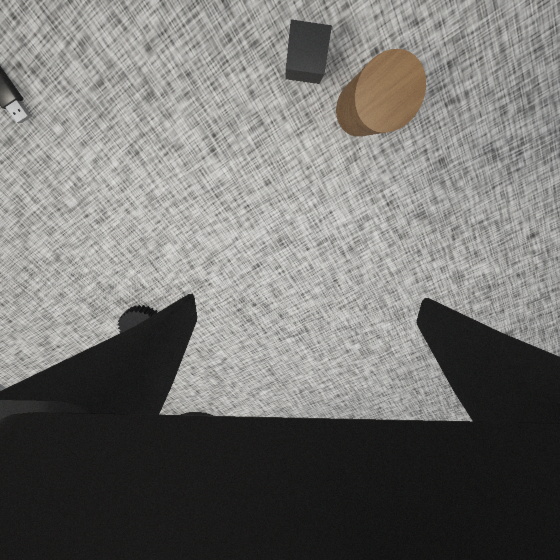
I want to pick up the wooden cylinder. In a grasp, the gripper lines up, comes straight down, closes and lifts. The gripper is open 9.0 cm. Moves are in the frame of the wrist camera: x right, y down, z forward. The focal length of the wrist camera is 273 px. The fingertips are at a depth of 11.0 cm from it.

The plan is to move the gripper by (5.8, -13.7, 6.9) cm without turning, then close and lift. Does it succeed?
Yes

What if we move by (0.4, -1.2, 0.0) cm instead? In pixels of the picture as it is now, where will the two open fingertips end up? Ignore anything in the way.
(205, 277) and (428, 281)

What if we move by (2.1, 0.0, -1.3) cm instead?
(243, 310) and (497, 314)
